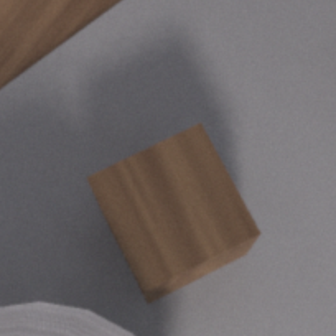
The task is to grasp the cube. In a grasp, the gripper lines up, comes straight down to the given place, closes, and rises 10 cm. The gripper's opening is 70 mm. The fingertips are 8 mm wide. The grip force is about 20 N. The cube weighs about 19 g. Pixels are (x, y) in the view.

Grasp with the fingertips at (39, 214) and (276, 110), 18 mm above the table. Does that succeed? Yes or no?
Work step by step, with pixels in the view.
Way in: clear.
The fingers overlap it by 13 mm from their tips.
Width at the pads: 31 mm
Once gripped, the pads press on it head-on.
Weight: about 19 g
Center of mass: (172, 219), 15 mm horizontally from the middle of where it's gripped
The pads can hold that.
Answer: Yes
